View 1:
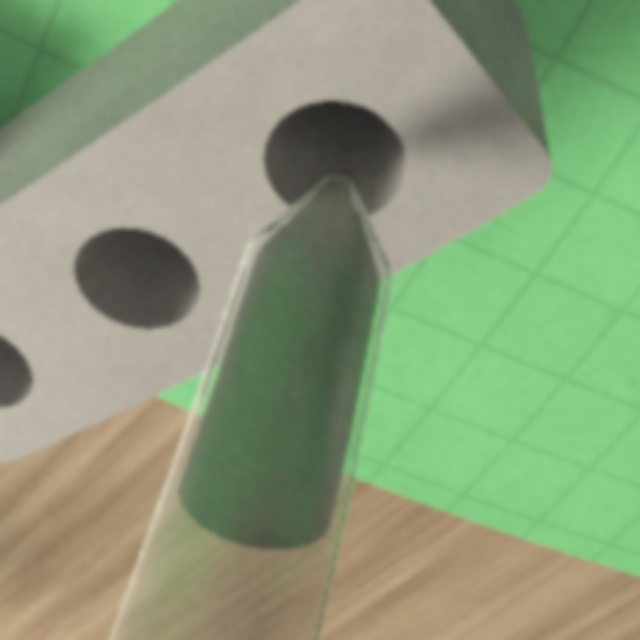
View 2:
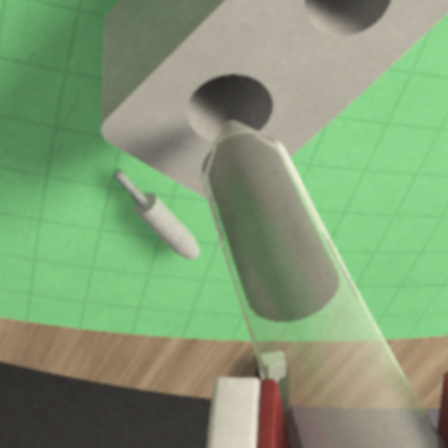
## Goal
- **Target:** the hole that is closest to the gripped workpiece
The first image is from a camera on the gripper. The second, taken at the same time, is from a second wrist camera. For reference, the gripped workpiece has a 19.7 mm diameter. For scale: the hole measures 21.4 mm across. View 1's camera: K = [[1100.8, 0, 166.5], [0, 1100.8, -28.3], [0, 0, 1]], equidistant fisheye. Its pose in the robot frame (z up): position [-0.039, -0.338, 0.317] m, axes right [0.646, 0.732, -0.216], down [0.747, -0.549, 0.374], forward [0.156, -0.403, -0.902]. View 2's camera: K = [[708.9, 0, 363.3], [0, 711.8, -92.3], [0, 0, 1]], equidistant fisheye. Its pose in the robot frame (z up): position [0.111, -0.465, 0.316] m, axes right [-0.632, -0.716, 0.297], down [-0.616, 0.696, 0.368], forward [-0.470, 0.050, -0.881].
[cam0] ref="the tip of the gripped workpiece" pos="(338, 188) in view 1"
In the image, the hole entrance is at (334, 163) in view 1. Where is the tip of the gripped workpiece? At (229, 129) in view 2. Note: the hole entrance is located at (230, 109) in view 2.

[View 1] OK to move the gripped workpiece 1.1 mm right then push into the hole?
No. That move goes the wrong way. Swing the gripped workpiece's tail end 3° right and 7° toward the camera, pivoting on its leading end. Shift the gripped workpiece 1.1 mm left. Then guide it straight in.
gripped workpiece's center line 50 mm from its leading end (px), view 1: (264, 471)
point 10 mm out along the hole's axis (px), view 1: (328, 200)
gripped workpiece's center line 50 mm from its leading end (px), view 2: (285, 270)
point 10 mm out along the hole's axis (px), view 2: (236, 135)
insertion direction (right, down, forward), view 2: [-0.30, -0.37, 0.88]
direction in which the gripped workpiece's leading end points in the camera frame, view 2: [-0.35, -0.25, 0.90]
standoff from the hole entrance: 6.9 mm
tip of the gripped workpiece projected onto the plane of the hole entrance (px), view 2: (225, 111)
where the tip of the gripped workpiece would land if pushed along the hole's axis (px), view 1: (342, 162)
